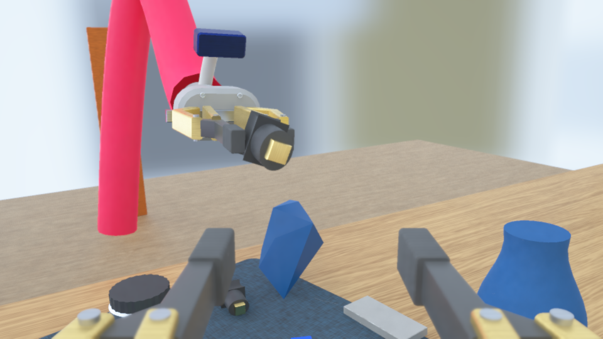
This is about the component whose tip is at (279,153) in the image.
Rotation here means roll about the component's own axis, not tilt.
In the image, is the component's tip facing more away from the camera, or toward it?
Toward
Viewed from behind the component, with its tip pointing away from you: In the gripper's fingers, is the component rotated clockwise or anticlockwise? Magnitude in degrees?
Anticlockwise, 18°
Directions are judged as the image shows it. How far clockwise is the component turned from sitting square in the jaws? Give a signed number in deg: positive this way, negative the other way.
18
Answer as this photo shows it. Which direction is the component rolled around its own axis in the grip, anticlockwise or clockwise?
Clockwise
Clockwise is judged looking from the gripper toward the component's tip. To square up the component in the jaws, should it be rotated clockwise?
Yes
